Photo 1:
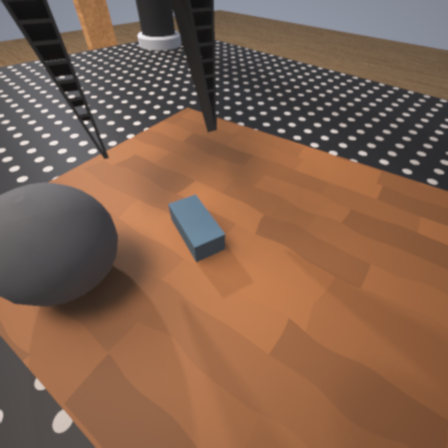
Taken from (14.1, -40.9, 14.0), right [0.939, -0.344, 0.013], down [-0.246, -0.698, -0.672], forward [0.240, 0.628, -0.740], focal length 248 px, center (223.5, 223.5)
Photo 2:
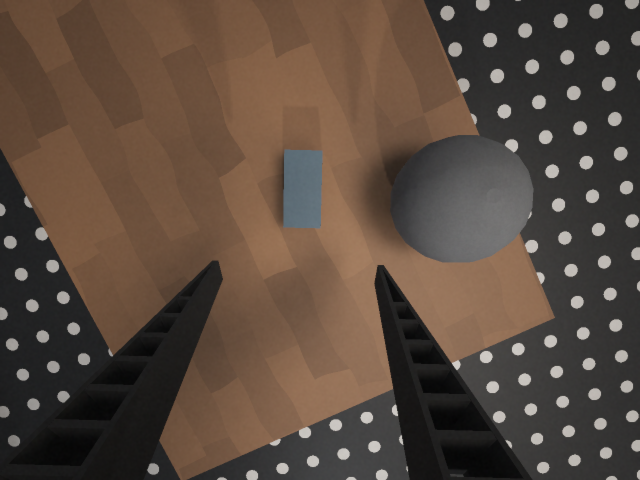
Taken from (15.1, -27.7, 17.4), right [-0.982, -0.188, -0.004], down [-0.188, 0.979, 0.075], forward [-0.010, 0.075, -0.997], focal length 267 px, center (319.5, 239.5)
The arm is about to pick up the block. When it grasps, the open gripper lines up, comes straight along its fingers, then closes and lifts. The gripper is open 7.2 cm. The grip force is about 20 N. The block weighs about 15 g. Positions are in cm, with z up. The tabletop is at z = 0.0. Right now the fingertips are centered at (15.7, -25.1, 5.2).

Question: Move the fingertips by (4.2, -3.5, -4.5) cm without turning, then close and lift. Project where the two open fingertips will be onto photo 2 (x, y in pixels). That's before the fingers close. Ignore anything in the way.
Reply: (190, 189) and (306, 192)

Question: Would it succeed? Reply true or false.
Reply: false
